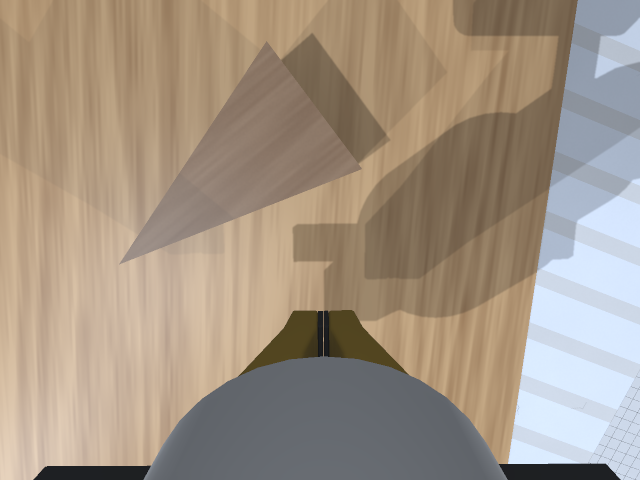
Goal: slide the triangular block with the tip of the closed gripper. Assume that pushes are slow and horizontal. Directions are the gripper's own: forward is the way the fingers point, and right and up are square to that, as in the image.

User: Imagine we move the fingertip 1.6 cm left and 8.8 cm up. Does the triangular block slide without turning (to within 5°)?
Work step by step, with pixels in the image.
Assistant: The push goes from (323, 340) to (276, 99).
In the image, it goes mostly up.
The center of mass is at (254, 161). Projected to the push's height, it's at (249, 161).
The push's line passes right of the center of mass.
Pushing up, right of the center of mass, turns it counterclockwise.
Answer: No
